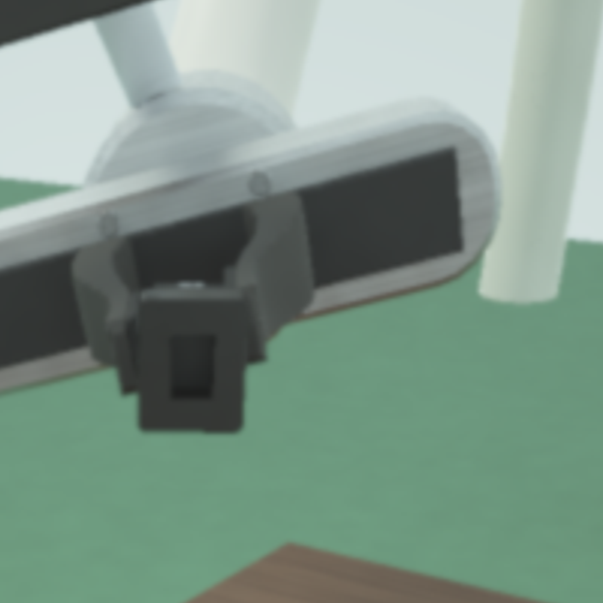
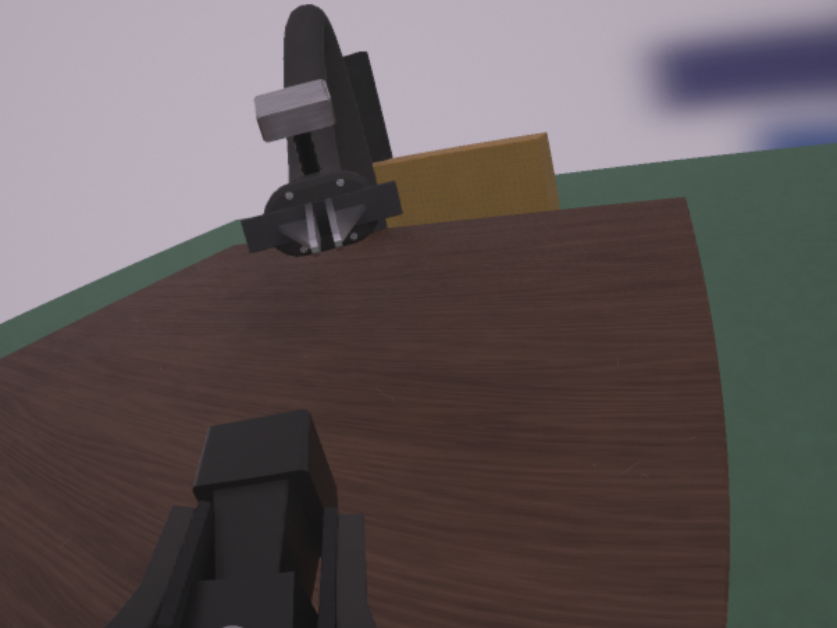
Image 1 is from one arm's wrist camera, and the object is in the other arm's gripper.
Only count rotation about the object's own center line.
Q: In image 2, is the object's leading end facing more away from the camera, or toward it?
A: Away
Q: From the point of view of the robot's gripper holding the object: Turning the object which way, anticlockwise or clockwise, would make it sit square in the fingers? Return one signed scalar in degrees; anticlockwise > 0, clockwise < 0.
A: -13
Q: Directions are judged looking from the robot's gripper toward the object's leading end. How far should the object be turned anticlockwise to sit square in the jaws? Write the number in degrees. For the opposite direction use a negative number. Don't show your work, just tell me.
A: -13
